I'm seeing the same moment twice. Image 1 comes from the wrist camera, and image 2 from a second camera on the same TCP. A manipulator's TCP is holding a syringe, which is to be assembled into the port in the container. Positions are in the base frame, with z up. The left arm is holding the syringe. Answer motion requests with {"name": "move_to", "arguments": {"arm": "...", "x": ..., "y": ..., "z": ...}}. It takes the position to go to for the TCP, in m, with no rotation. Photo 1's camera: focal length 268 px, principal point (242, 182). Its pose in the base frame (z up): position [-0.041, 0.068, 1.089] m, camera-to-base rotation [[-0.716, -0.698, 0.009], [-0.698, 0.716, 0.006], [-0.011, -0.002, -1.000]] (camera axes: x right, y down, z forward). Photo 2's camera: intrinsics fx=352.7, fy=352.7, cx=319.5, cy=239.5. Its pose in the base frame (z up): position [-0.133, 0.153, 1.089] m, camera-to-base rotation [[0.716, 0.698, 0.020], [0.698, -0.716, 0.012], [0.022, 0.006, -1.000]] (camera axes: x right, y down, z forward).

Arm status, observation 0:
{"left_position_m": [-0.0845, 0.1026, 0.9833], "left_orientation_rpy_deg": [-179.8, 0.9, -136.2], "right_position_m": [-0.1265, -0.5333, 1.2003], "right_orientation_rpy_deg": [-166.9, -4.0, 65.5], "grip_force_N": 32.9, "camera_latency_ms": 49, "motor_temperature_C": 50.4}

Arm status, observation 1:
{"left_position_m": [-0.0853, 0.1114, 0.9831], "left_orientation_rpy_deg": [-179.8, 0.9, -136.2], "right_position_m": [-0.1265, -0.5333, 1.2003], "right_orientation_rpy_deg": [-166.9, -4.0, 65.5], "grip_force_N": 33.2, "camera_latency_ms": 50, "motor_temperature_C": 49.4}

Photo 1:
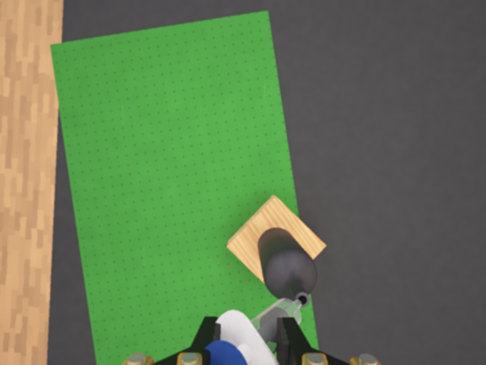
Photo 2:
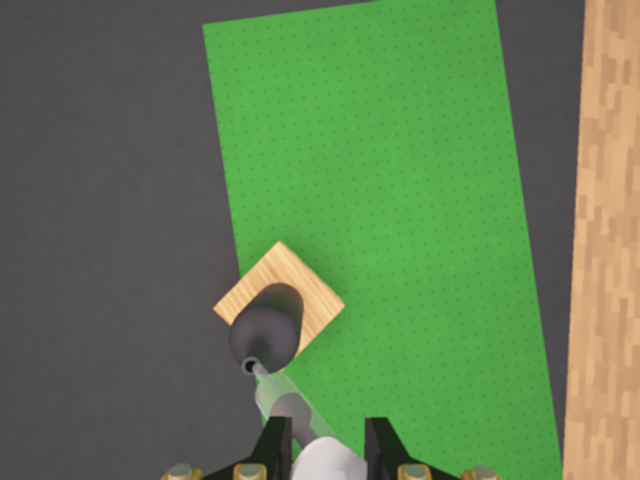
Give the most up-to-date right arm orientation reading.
[-166.9, -4.0, 65.5]
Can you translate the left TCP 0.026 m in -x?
{"name": "move_to", "arguments": {"arm": "left", "x": -0.1113, "y": 0.1114, "z": 0.9831}}
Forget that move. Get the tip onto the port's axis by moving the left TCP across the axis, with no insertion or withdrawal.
{"name": "move_to", "arguments": {"arm": "left", "x": -0.0871, "y": 0.1087, "z": 0.9831}}
